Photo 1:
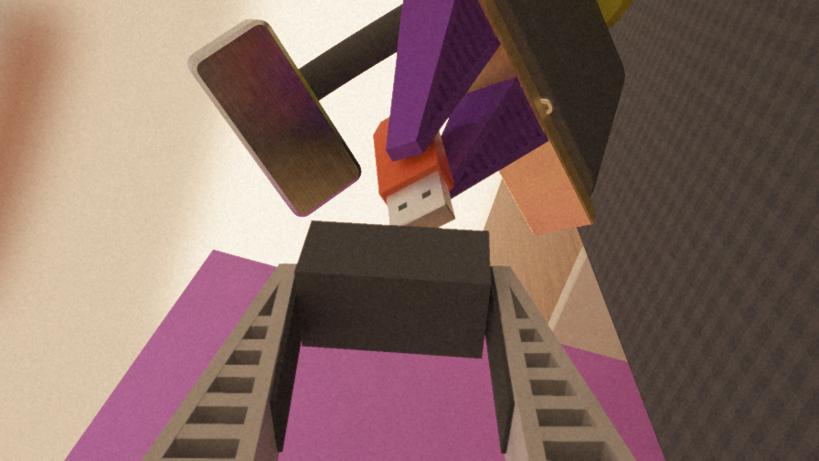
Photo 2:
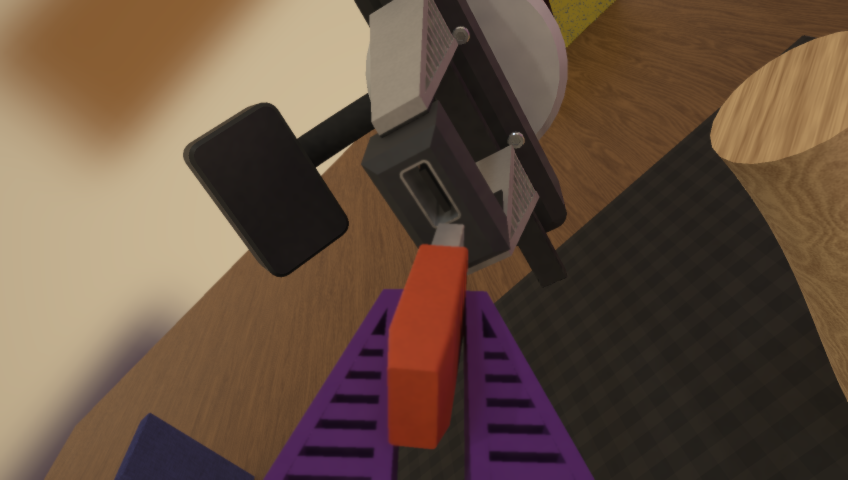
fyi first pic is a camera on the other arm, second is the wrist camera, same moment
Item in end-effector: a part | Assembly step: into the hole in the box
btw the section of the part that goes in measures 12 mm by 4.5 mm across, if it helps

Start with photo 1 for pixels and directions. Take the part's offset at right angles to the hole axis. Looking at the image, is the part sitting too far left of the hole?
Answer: No
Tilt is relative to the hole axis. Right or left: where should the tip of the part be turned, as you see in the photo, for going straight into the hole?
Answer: left
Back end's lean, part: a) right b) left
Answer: b
